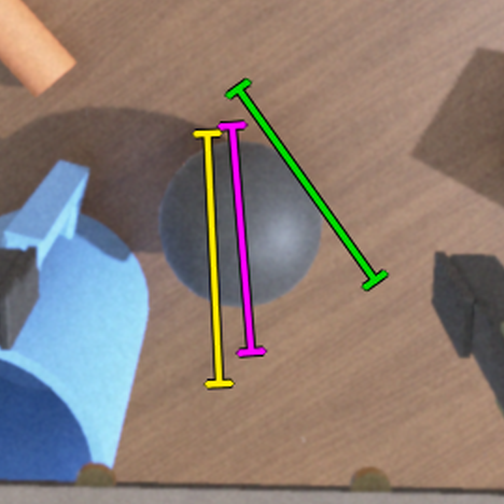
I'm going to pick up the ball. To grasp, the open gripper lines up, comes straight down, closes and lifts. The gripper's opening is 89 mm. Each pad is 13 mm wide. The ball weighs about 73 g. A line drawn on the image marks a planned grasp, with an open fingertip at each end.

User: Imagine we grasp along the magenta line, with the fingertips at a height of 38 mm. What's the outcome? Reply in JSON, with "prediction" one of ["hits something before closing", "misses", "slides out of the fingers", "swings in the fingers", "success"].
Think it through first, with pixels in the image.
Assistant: Open fingertips: [232, 125] and [251, 352]
Way in: clear.
The fingers overlap it by 24 mm from their tips.
Width at the pads: 59 mm
Once gripped, the pads press on it about 10° from head-on.
Weight: about 73 g
Center of mass: [240, 222], 1 mm horizontally from the middle of where it's gripped
The pads can hold that.
Answer: {"prediction": "success"}
